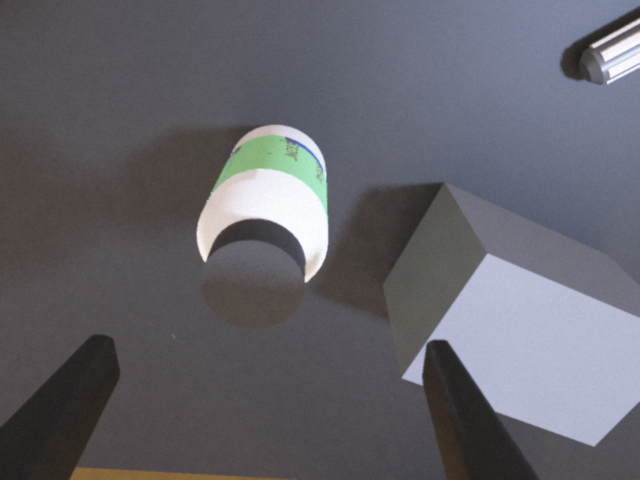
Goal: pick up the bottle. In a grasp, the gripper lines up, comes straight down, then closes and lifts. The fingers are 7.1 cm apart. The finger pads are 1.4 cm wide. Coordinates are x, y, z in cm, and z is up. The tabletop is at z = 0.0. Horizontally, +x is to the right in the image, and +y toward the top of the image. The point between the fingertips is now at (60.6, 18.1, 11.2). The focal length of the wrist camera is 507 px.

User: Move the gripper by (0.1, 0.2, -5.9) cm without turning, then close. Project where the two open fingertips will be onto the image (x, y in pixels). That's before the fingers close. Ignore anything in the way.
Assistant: (181, 234) and (395, 238)

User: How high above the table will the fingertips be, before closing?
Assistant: 5.3 cm

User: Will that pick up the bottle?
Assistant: Yes

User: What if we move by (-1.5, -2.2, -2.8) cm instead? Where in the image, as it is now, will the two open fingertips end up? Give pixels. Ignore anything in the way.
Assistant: (114, 350) and (351, 354)

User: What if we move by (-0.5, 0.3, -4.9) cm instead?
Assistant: (154, 245) and (379, 249)
